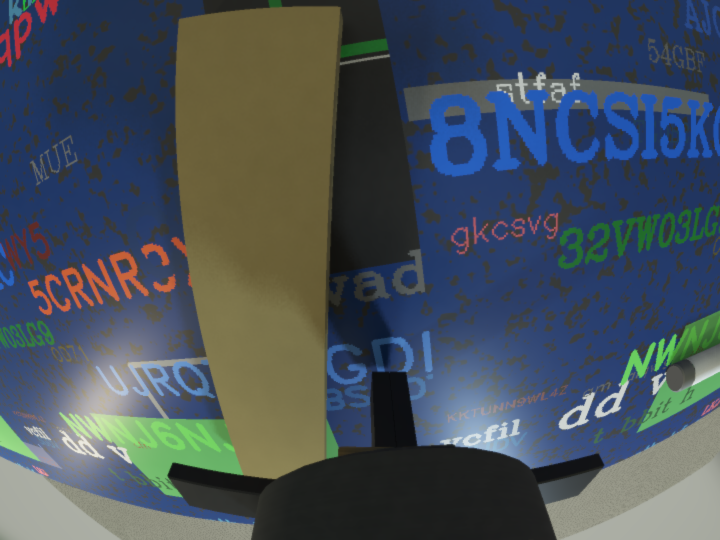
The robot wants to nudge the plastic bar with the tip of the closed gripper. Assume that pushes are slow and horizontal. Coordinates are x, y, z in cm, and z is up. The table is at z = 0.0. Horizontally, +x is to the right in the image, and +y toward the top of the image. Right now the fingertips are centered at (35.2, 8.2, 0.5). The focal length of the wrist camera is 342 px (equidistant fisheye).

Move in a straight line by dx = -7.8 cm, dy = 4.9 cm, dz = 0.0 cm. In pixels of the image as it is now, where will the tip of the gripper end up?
(171, 271)

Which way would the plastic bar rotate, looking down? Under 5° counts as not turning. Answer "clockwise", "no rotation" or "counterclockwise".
no rotation

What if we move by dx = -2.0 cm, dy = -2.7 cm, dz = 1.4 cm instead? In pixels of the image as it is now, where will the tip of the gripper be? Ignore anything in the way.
(338, 449)

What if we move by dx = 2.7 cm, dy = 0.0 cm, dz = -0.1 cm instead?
(453, 378)
